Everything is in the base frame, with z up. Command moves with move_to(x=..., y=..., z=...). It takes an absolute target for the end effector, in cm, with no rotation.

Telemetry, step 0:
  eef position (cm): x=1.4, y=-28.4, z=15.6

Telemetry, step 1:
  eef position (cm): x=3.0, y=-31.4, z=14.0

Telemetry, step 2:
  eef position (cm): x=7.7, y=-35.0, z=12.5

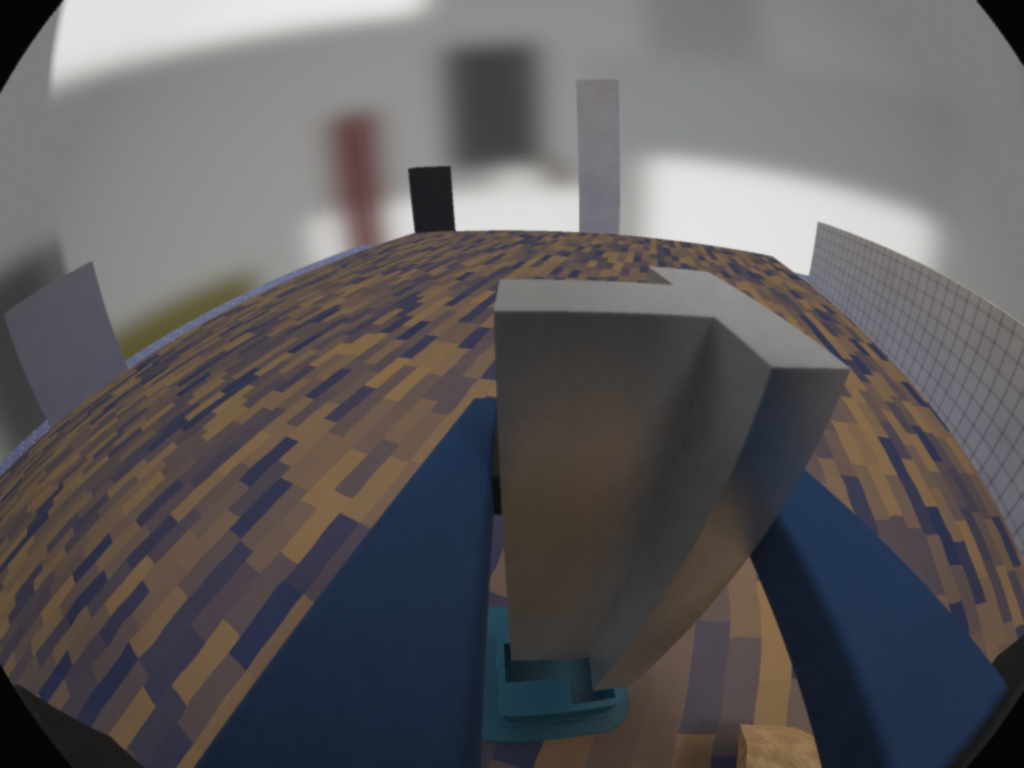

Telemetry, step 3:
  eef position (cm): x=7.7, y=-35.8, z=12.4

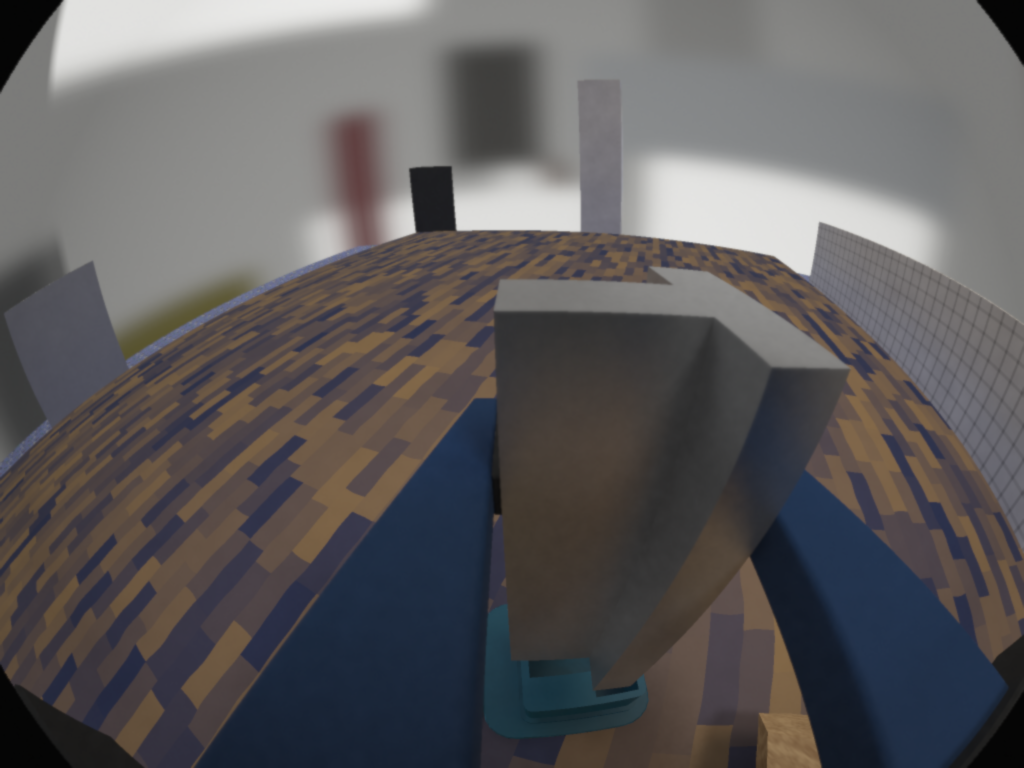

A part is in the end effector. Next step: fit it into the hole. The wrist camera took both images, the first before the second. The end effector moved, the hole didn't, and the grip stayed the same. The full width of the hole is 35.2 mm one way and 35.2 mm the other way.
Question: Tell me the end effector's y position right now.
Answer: -35.8 cm

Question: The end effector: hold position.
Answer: move_to(x=7.7, y=-35.8, z=12.4)
